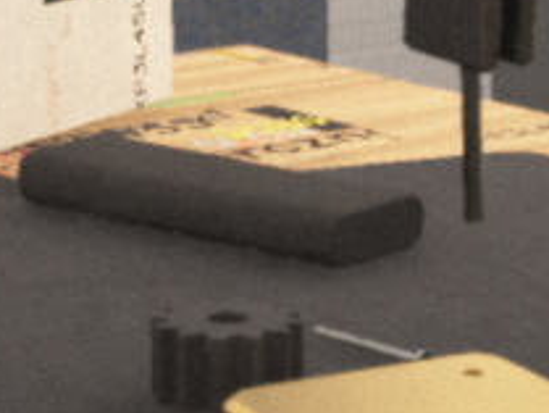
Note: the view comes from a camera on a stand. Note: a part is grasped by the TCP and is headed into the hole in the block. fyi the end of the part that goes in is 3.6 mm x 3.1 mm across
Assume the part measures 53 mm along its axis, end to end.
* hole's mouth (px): [472, 372]
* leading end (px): [474, 221]
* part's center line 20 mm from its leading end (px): [471, 100]
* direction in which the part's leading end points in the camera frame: [0.00, 0.97, 0.26]
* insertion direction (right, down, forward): [-0.05, 0.94, 0.34]
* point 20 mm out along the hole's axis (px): [475, 258]
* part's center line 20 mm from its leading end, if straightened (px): [476, 102]
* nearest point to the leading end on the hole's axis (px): [476, 222]
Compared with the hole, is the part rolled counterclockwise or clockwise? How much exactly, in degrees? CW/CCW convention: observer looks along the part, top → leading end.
Unclear from this view: somewhere between 0 degrees and 57 degrees counterclockwise. I'd look again from closer, or from another side.
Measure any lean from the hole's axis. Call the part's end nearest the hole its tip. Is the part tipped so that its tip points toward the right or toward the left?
Its tip points toward the right.
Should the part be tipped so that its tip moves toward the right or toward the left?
Its tip should move toward the left.
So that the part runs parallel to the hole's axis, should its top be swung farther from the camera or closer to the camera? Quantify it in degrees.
closer, 6 degrees
